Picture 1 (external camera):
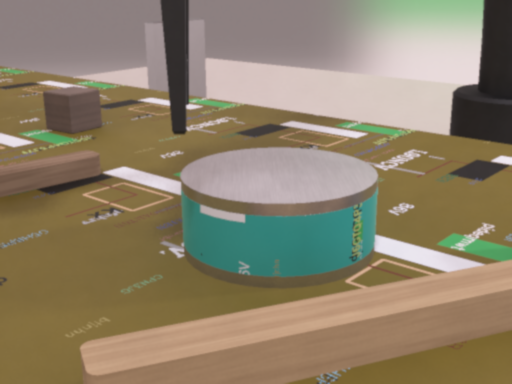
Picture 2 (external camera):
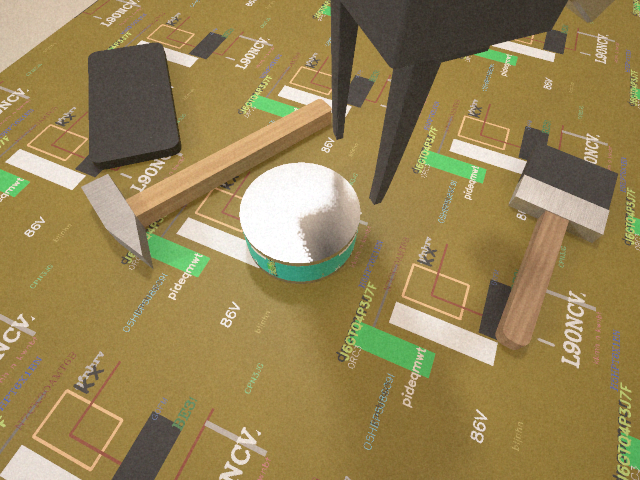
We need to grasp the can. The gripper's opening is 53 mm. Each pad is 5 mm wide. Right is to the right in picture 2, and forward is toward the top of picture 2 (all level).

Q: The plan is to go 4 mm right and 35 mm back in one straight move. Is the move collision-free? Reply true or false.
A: true
